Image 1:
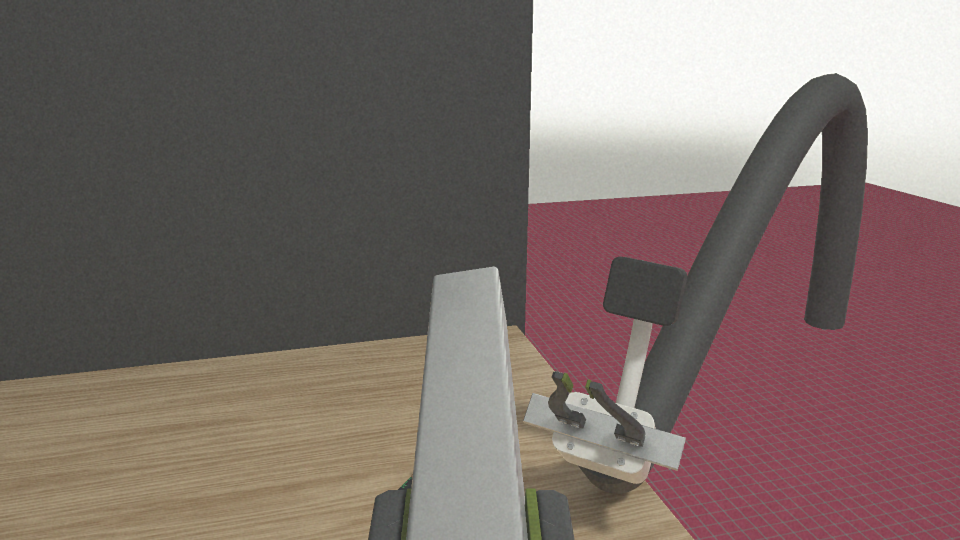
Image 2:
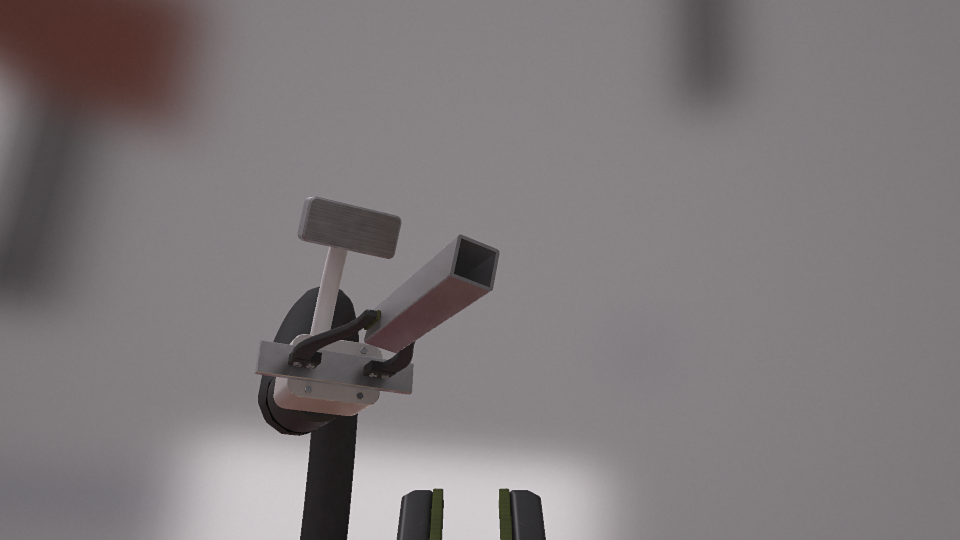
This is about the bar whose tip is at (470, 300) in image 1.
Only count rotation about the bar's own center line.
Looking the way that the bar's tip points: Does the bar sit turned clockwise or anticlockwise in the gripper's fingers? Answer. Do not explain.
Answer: anticlockwise
